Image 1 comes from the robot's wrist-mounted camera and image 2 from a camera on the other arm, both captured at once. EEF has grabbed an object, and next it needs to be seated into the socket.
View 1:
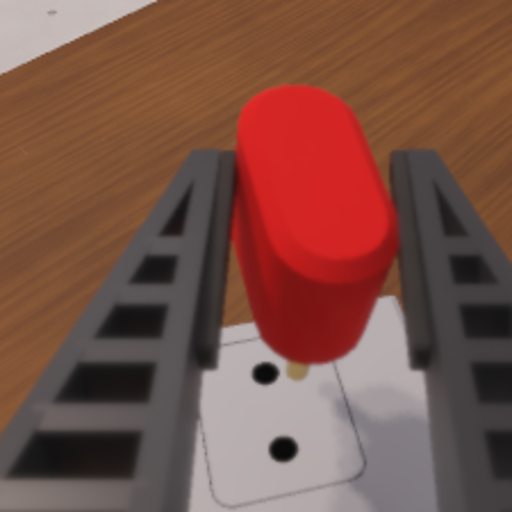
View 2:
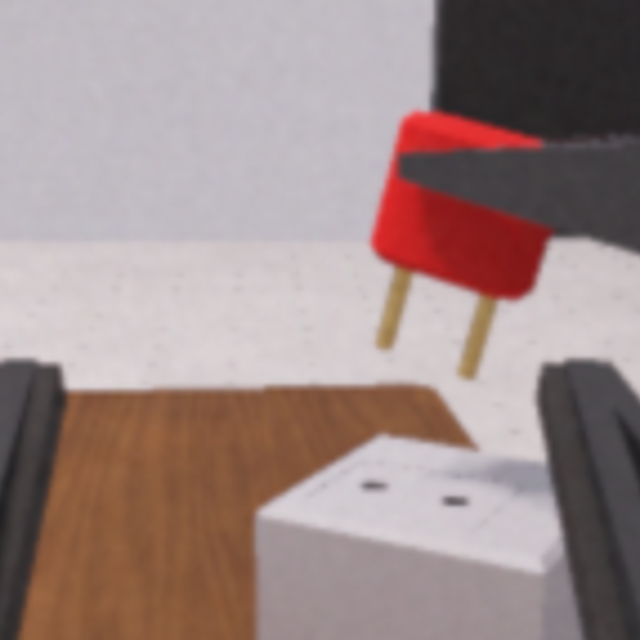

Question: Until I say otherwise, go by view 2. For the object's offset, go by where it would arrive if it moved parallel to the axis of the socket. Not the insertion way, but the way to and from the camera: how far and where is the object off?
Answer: 2.5 mm too far from the camera
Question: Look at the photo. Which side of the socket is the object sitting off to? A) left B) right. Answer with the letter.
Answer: B
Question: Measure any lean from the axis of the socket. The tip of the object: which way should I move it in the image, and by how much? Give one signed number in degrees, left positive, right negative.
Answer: -13°
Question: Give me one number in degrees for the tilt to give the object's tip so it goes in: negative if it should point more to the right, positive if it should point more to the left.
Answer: -13°
